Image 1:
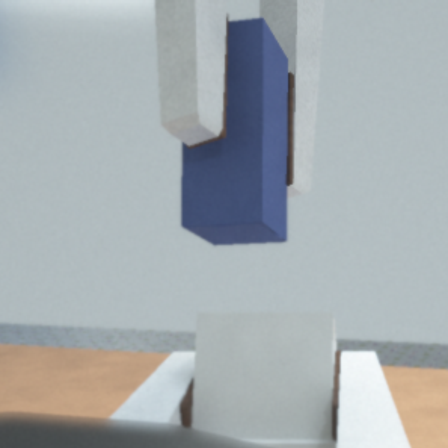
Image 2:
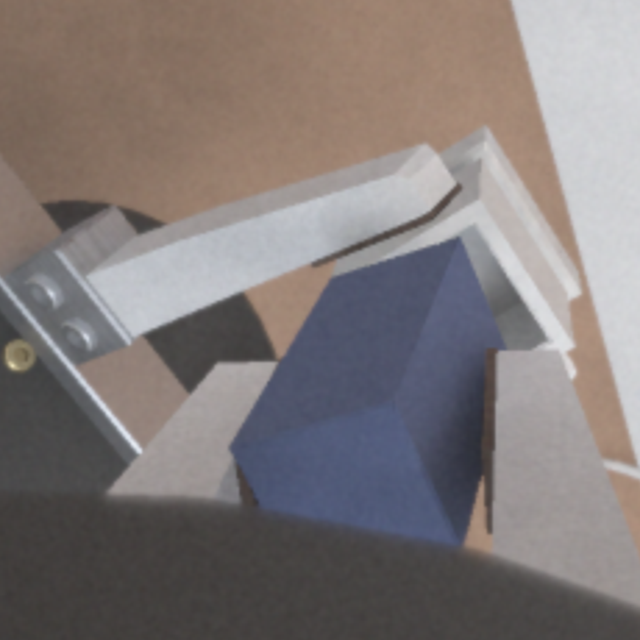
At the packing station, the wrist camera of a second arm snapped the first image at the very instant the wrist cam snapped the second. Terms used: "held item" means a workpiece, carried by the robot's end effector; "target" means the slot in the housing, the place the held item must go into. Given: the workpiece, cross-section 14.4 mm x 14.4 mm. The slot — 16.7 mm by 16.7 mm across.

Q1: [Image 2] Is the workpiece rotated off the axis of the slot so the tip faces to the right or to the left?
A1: Right
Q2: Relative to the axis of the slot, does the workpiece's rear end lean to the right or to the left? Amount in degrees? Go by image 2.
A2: 6 deg left
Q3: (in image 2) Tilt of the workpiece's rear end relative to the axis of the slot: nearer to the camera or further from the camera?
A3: Further
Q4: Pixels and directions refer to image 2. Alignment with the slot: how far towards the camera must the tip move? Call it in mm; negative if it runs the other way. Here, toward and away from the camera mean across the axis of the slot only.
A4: -6.4
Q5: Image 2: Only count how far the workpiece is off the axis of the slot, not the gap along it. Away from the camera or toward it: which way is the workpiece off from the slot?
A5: toward
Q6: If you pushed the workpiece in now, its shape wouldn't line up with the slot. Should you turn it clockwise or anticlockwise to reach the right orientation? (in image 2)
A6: Turn it anticlockwise.
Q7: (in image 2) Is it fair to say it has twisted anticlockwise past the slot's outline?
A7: No
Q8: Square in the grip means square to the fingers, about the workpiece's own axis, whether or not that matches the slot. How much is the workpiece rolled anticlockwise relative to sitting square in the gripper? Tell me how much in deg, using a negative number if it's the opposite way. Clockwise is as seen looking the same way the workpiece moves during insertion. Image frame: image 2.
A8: 18
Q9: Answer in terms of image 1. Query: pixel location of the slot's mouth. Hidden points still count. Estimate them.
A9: (272, 329)
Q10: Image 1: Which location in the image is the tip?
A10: (236, 235)
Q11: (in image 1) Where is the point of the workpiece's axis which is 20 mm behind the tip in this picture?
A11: (237, 124)
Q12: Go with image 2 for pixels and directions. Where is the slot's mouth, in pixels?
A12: (451, 319)
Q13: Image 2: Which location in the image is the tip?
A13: (422, 317)
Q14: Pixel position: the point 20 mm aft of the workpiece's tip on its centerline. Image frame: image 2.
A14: (383, 411)
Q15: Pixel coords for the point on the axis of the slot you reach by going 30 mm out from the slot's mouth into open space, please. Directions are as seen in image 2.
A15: (440, 429)
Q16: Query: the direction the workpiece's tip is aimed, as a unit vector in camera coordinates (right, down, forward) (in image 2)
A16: [0.11, -0.47, 0.88]
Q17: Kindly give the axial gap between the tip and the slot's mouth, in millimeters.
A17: 17.4
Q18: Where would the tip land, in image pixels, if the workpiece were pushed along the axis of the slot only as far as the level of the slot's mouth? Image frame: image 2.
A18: (430, 264)
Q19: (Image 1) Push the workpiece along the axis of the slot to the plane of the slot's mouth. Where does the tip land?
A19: (233, 331)
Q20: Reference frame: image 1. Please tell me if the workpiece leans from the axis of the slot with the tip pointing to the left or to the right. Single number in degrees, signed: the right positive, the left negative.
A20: 1
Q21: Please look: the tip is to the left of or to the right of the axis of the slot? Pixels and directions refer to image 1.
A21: Left
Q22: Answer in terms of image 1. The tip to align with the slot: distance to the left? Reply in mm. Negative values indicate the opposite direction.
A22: -6.7
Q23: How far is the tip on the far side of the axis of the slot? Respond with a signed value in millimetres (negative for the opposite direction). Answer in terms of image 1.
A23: 2.6
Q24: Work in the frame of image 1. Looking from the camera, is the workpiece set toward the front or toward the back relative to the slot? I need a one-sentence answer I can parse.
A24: It is set toward the back.
